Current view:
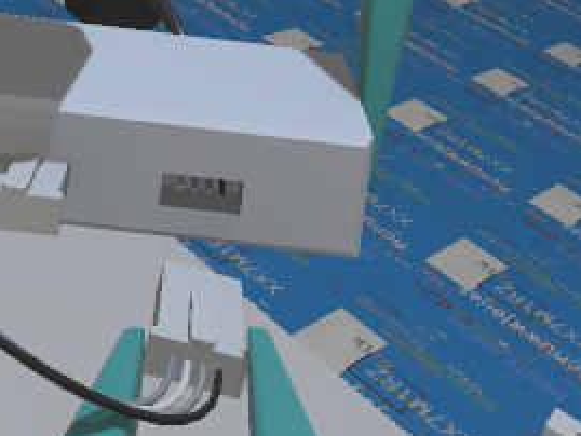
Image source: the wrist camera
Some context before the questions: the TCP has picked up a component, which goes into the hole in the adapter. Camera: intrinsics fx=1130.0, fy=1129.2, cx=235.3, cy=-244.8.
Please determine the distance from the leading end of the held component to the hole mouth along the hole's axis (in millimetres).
2.3
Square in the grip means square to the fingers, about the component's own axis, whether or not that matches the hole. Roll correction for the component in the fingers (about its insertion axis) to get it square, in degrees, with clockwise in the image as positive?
-15°
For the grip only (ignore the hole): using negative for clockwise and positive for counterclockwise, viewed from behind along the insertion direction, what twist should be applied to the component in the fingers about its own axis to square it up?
15°
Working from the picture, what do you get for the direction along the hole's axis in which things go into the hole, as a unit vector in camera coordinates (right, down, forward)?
[-0.01, -0.03, 1.00]
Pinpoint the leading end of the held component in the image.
(198, 284)
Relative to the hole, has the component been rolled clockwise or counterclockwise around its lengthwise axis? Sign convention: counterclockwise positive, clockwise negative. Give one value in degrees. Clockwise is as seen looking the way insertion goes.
-9
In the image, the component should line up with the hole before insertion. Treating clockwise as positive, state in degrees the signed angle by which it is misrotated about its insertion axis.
+9°
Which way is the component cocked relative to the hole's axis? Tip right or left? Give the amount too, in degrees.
0 degrees
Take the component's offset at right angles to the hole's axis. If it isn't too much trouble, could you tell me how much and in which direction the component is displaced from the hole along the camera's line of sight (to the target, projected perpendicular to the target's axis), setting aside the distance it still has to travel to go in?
11.6 mm away from the camera
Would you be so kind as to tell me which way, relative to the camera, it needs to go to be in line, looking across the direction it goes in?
Toward the camera
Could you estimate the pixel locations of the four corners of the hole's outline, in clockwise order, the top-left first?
(162, 172), (244, 182), (239, 217), (158, 207)
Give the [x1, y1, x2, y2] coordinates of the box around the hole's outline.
[158, 172, 244, 217]
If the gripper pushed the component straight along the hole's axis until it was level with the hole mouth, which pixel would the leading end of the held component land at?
(199, 276)
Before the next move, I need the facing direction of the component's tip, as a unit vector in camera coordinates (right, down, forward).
[-0.01, -0.03, 1.00]
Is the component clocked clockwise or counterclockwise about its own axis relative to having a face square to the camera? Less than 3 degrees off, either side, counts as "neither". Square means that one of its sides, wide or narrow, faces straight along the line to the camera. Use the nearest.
Clockwise
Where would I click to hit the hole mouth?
(201, 195)
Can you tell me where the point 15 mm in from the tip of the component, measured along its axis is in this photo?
(196, 343)
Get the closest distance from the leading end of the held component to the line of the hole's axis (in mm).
11.6
